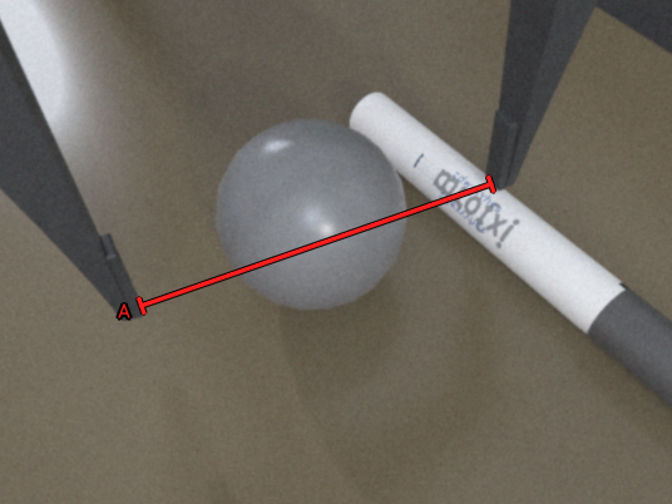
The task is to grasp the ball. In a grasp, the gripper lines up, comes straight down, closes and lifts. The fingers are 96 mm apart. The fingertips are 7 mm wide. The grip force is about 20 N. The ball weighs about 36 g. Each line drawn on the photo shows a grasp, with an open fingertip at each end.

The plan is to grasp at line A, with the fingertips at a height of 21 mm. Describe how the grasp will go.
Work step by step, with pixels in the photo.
Open fingertips: (141, 305) and (490, 184)
Way in: clear.
The fingers overlap it by 27 mm from their tips.
Width at the pads: 47 mm
Once gripped, the pads press on it about 10° from head-on.
Weight: about 36 g
Center of mass: (312, 215), 7 mm horizontally from the middle of where it's gripped
The pads can hold that.
Answer: It's held firmly, and lifts cleanly.
